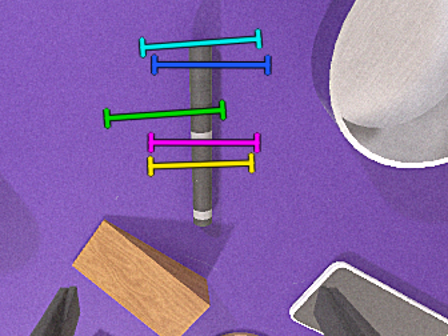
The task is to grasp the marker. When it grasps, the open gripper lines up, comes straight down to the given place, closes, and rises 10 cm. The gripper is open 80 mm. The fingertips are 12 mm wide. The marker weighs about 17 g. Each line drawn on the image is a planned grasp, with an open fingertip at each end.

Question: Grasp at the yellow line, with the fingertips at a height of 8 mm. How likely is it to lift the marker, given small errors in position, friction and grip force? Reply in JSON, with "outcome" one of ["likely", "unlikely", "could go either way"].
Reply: {"outcome": "likely"}
